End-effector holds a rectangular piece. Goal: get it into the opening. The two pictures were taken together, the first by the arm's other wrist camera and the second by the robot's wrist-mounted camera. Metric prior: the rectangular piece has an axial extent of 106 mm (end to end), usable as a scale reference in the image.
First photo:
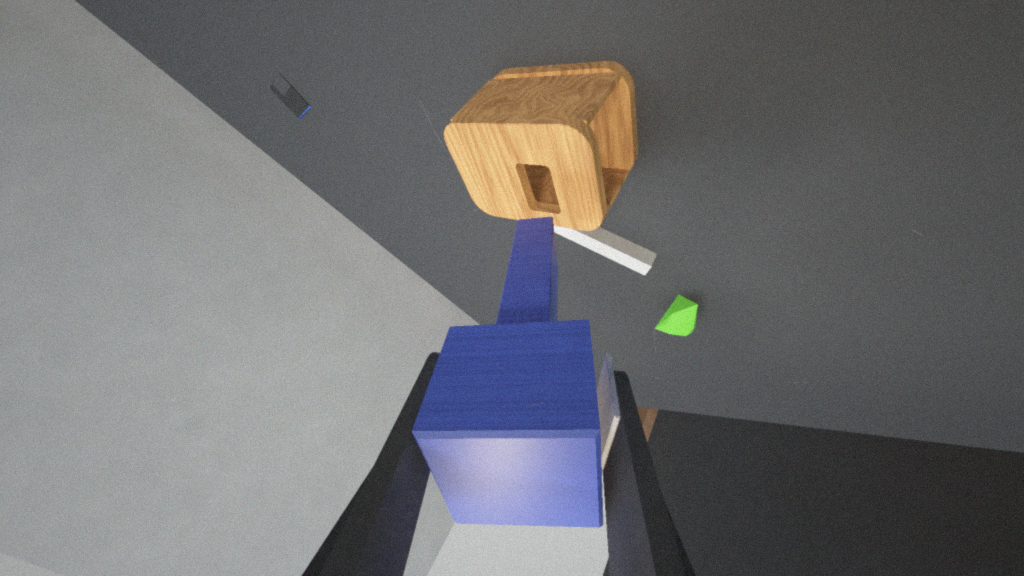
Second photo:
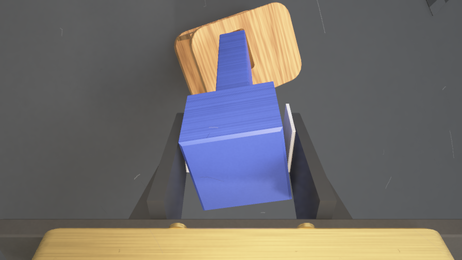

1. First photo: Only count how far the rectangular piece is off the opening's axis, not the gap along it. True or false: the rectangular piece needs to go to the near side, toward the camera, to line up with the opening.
False
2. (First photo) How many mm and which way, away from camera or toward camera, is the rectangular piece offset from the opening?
4.9 mm toward the camera.
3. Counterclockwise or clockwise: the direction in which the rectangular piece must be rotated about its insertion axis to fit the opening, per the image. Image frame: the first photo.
counterclockwise
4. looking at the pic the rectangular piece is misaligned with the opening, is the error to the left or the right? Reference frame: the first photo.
to the right
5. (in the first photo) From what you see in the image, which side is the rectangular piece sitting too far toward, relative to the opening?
The right
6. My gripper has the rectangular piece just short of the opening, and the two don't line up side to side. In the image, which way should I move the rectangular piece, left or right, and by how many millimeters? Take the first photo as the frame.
Left, 13.5 mm
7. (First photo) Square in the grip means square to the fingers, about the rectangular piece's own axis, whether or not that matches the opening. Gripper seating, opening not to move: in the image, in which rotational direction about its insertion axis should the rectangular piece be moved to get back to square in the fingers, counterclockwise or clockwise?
Clockwise
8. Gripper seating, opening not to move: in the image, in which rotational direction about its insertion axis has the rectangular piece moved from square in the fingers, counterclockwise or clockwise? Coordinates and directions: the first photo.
Counterclockwise
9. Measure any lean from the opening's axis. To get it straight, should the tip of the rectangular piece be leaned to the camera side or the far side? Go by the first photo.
Lean it 31.5° to the camera side.
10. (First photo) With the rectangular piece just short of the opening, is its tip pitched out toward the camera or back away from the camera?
Back away from the camera
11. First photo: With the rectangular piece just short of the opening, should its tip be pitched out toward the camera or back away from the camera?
Out toward the camera
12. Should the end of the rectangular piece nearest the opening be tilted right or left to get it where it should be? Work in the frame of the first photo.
right
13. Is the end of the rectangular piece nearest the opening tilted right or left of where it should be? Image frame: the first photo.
left
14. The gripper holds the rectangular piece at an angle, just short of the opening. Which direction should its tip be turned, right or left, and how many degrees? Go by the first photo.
Right, 11.1 degrees
